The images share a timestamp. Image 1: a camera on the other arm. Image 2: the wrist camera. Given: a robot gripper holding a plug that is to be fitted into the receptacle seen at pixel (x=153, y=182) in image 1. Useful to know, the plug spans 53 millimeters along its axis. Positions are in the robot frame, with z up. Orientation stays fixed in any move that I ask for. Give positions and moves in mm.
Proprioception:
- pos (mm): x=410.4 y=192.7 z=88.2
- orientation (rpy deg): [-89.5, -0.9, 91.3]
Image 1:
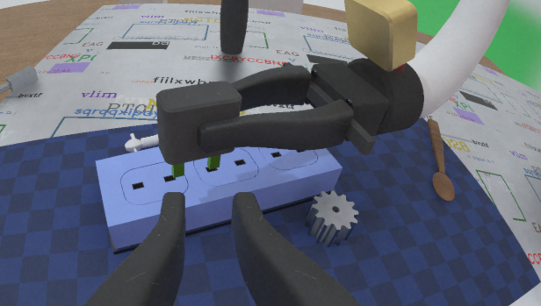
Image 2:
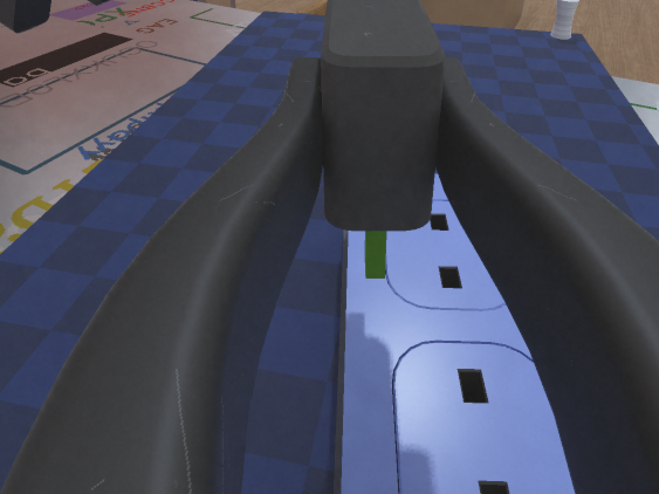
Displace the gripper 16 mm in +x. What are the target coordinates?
x=426.4 y=192.7 z=88.2
